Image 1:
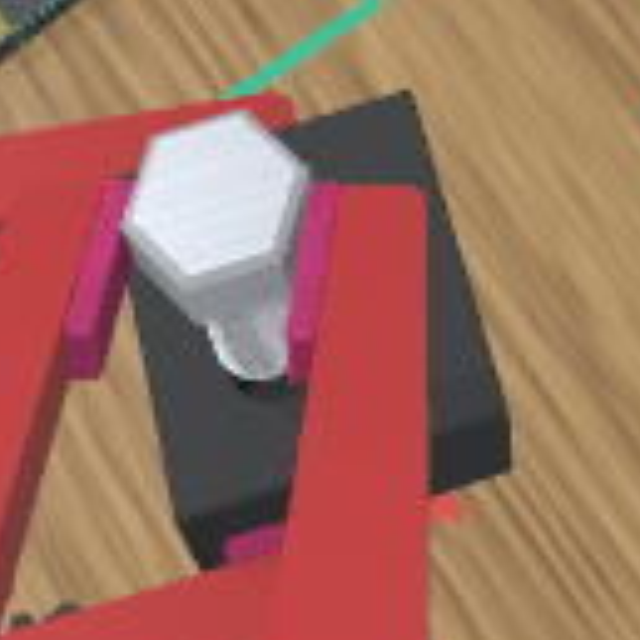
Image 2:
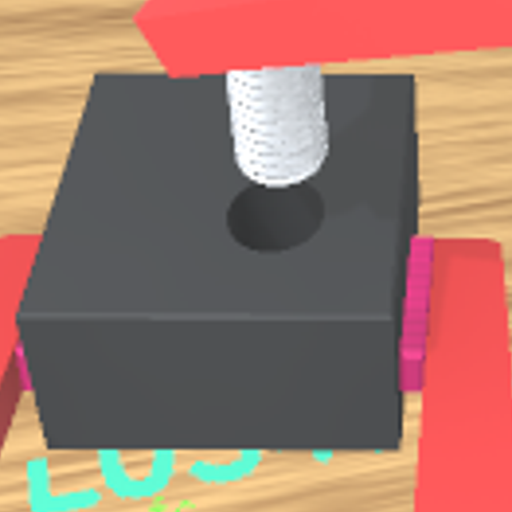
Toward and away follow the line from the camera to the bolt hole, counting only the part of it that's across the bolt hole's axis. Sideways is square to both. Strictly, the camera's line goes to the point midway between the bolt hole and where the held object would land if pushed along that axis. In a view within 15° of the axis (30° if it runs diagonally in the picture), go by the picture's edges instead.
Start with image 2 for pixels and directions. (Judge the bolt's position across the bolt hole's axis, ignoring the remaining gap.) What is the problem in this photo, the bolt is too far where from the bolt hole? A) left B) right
B
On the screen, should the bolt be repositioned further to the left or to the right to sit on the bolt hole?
It should be repositioned further to the left.
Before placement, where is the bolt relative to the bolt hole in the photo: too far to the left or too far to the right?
It's too far to the right.
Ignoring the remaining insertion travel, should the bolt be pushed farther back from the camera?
Yes.
